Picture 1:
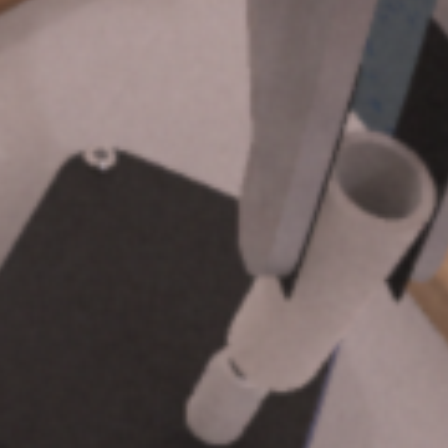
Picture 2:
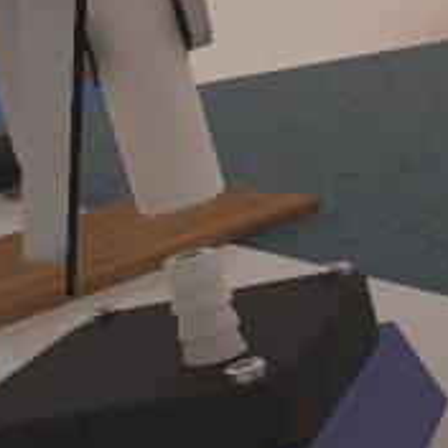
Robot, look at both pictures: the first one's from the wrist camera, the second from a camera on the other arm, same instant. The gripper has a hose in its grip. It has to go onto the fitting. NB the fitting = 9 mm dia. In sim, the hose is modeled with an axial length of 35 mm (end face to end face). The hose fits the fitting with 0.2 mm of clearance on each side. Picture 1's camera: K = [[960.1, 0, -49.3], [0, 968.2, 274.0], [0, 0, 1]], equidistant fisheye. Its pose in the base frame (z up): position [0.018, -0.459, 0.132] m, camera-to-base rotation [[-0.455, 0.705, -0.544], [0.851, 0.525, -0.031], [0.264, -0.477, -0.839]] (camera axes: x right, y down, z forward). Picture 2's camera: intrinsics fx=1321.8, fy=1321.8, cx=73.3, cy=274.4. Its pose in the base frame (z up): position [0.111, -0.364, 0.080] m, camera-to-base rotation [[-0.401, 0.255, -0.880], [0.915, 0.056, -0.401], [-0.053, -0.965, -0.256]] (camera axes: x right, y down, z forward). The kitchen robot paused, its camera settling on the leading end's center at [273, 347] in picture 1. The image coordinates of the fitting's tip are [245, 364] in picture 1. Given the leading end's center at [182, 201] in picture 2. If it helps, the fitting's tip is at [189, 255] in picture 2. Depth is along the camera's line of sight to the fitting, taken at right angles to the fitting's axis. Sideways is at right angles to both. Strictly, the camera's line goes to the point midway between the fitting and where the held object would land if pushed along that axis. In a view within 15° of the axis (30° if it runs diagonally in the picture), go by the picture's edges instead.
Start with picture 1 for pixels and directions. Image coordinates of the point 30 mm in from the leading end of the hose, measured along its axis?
[362, 207]

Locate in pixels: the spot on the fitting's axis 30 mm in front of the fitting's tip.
[325, 219]

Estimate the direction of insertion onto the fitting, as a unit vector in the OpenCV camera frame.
[-0.05, 0.59, 0.81]

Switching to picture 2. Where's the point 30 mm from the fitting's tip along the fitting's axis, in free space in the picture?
[132, 45]

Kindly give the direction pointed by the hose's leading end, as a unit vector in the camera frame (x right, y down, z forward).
[0.29, 0.93, 0.23]

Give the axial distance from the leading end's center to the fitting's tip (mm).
7.9 mm

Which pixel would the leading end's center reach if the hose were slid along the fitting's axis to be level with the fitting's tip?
[197, 256]

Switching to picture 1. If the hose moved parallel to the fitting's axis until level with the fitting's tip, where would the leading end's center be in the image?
[254, 379]

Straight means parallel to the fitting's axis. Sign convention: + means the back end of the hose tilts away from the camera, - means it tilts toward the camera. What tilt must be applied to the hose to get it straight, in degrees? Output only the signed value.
+5

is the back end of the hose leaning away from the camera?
no

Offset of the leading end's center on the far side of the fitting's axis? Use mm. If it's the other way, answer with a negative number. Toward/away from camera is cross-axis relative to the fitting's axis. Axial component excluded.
-1.4

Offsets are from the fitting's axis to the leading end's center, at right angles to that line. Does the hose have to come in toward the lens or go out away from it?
out

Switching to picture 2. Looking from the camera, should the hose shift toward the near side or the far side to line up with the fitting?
Far side
